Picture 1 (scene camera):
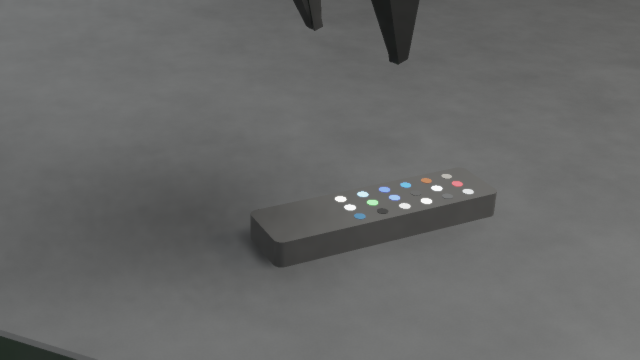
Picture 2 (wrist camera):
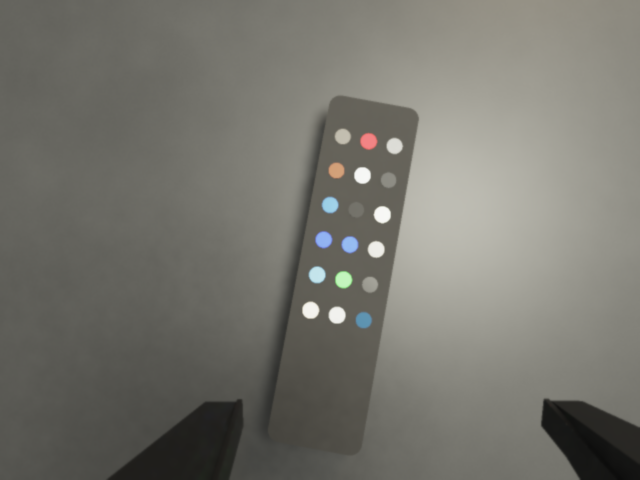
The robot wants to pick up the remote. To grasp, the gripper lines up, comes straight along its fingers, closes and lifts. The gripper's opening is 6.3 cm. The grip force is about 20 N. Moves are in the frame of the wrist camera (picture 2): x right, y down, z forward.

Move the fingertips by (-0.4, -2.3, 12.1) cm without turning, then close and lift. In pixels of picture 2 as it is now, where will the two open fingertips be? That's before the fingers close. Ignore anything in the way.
(276, 268) and (409, 268)

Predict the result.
It's held firmly, and lifts cleanly.

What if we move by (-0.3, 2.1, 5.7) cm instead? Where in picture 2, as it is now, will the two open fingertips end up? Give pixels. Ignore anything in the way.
(262, 412) and (450, 412)

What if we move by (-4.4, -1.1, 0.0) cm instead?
(35, 361) and (334, 360)
